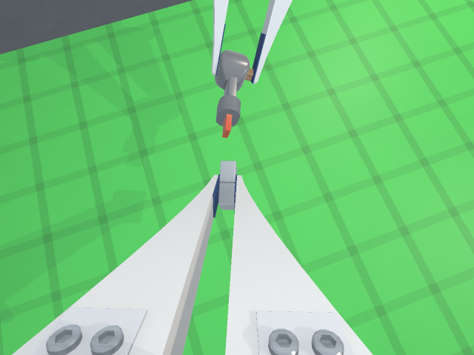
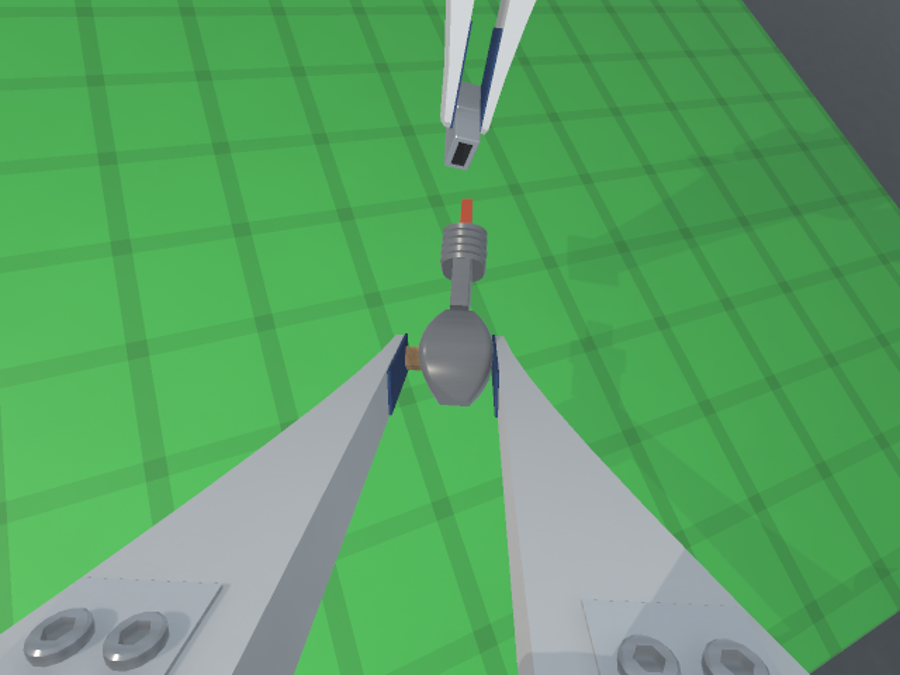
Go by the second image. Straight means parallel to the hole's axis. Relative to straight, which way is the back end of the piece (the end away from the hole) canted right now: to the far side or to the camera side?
Far side

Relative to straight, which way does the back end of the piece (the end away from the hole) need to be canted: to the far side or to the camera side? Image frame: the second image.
Camera side

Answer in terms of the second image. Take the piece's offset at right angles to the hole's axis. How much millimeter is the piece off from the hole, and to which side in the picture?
2.6 mm to the right

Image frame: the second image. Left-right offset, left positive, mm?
-2.6 mm

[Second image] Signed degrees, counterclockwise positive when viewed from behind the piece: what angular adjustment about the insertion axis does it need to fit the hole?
-17

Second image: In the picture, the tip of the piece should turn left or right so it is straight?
left
